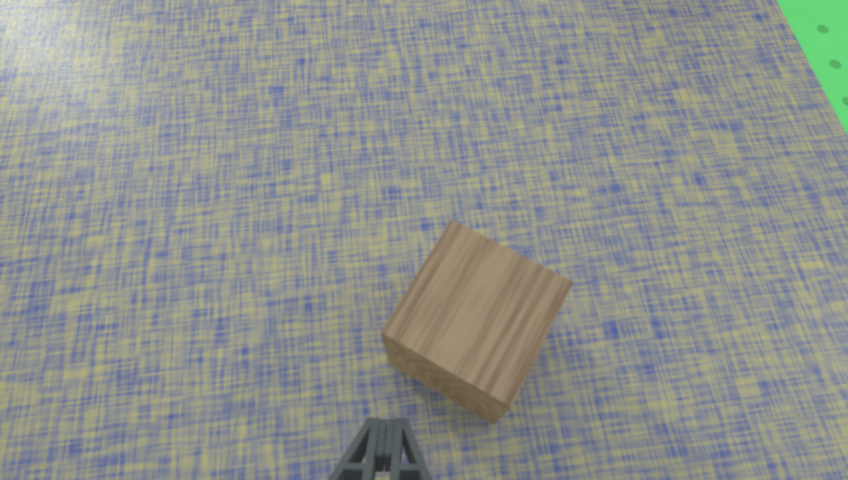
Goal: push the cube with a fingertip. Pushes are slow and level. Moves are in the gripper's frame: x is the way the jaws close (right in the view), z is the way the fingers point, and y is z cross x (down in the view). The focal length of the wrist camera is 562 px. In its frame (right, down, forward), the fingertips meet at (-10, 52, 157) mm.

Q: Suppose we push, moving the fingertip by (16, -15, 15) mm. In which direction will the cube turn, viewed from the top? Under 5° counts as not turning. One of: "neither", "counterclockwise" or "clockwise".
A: neither

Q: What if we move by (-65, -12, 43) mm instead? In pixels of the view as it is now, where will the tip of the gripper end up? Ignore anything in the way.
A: (206, 313)

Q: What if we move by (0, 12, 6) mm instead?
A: (389, 447)
